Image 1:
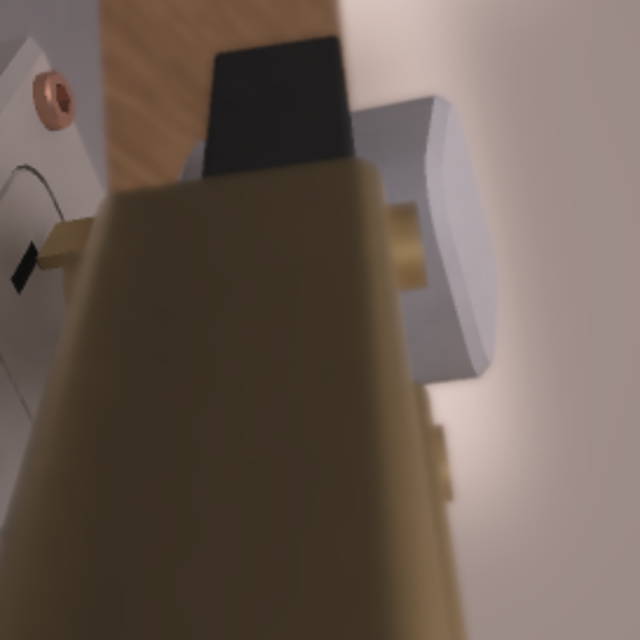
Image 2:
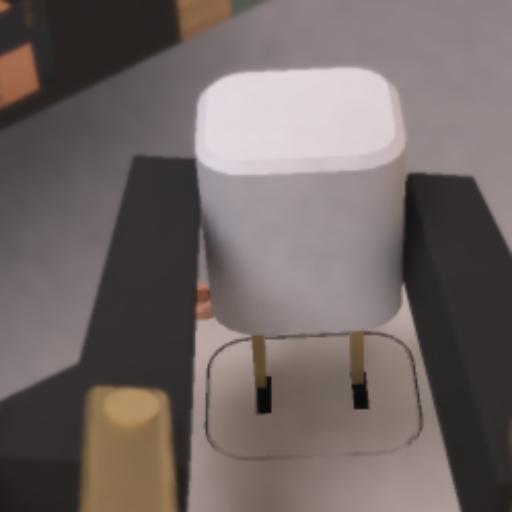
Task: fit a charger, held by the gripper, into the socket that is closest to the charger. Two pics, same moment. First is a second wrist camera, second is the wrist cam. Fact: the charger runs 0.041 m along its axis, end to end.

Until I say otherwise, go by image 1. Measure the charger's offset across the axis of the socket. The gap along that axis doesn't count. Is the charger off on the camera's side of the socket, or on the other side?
the other side
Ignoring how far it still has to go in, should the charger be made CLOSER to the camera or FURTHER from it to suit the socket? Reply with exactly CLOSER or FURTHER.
CLOSER
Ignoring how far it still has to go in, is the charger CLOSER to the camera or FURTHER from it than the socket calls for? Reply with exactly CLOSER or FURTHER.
FURTHER
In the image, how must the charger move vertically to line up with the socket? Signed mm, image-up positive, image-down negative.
-1.7 mm
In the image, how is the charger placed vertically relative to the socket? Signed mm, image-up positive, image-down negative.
+1.7 mm
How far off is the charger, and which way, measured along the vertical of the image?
1.7 mm toward the top
